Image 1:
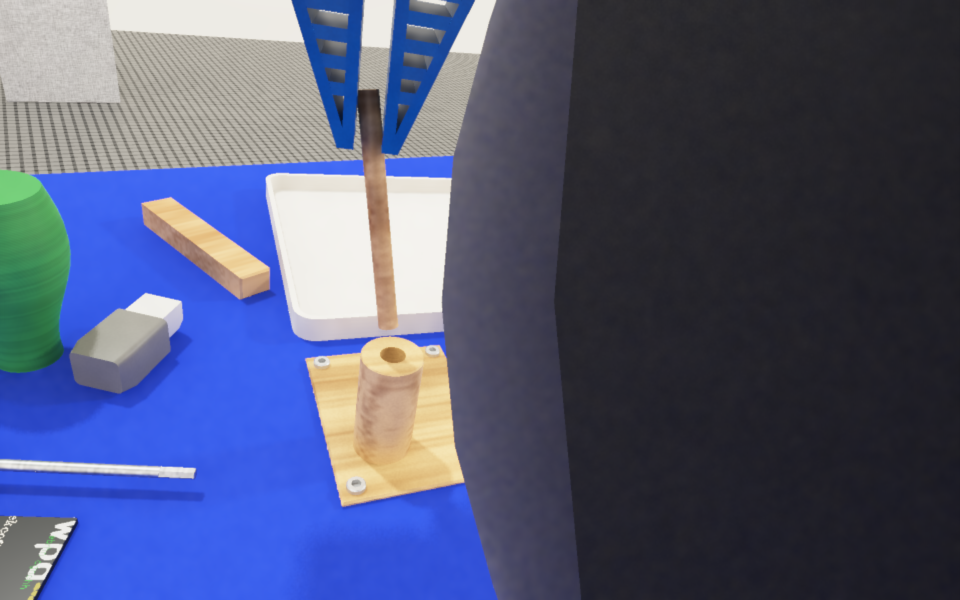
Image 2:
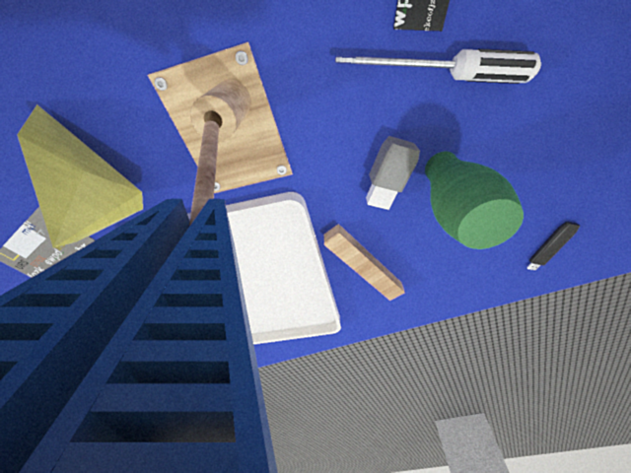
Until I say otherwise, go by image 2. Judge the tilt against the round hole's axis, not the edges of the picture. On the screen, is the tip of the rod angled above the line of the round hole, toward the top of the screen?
Yes
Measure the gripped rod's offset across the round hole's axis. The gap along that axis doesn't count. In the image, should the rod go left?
Yes
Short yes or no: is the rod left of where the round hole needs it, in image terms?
No
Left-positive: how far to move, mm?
2.5 mm
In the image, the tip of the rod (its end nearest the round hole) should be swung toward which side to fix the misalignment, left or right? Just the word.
right
